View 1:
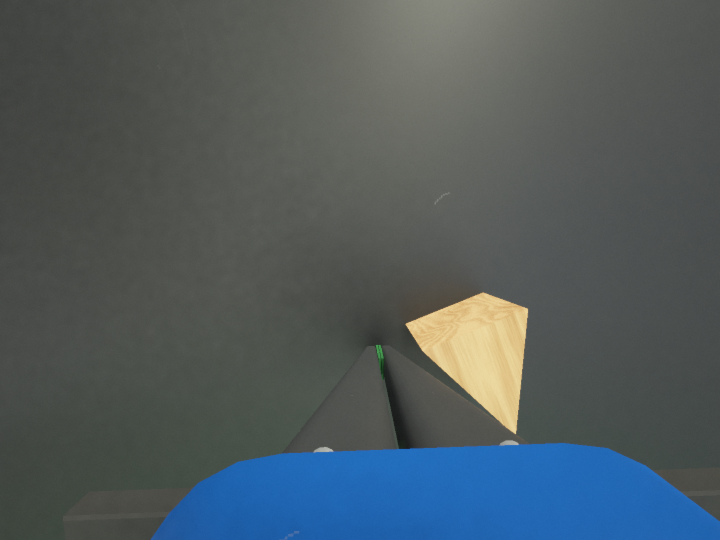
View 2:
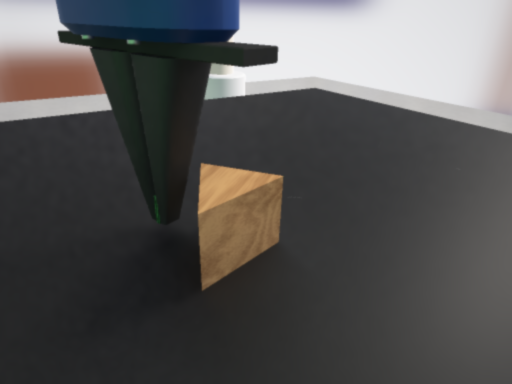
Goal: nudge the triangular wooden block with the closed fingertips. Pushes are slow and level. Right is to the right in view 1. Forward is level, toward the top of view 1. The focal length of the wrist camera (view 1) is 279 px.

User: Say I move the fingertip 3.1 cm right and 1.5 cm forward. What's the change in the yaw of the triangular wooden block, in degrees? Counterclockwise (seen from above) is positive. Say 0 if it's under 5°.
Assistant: -48

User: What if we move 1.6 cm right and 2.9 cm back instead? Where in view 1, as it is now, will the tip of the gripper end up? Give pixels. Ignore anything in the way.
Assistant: (408, 408)
